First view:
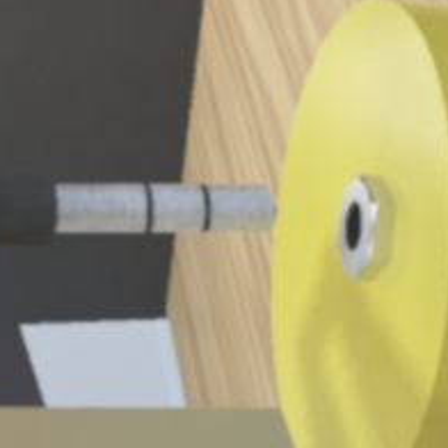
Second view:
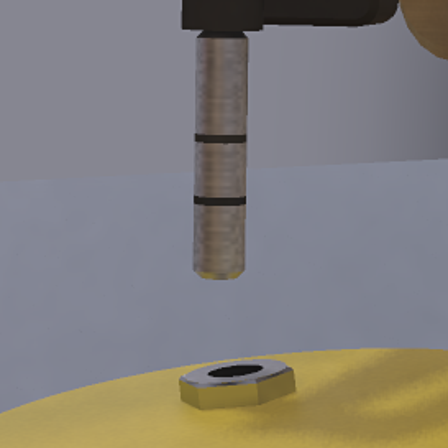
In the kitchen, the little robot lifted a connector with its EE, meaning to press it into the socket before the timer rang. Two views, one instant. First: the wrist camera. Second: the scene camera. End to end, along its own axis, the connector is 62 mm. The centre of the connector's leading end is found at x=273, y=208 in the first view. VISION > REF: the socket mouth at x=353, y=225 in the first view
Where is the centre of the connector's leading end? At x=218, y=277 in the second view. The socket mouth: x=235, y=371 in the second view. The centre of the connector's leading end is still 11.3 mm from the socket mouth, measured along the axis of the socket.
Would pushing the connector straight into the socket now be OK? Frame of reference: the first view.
Not yet. Tilt the connector's tail end 7 deg toward the top of the picture and 2 deg away from the viewer, pivoting on its tip. Move the connector 1.0 mm toward the bottom of the picture and 1.8 mm away from the viewer. Then slide it straight in.
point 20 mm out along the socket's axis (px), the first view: x=204, y=206
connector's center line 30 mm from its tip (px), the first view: x=48, y=208
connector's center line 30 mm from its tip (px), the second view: x=222, y=29
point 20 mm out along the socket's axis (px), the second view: x=216, y=207
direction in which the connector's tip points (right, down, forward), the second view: [-0.02, 1.00, 0.06]
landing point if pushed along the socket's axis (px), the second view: x=229, y=368
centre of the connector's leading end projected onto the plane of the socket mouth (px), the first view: x=359, y=219
